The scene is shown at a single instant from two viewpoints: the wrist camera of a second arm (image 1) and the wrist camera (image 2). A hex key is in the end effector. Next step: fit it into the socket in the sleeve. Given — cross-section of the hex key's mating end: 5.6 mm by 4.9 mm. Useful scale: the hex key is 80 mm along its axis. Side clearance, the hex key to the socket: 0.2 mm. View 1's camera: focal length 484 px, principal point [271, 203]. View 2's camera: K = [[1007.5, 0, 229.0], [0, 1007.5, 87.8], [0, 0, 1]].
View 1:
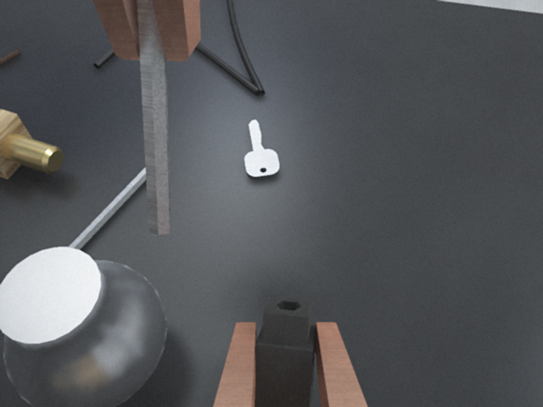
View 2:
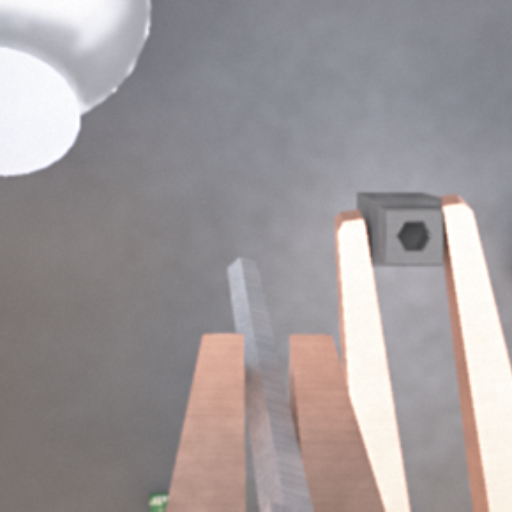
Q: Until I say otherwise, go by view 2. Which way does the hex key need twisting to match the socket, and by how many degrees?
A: Counterclockwise, 17°
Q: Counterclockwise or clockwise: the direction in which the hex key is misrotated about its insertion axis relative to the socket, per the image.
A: clockwise
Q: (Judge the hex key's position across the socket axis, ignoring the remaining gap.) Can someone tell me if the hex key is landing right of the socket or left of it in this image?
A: It's landing left of it.
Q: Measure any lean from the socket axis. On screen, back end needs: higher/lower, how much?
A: Higher, 11°
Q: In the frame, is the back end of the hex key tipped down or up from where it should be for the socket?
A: down
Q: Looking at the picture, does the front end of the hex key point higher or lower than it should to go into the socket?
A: higher
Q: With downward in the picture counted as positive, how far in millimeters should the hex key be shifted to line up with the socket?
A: -4 mm
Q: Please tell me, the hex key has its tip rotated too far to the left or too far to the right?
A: Too far to the left.
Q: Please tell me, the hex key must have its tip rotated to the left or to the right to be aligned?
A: To the right.
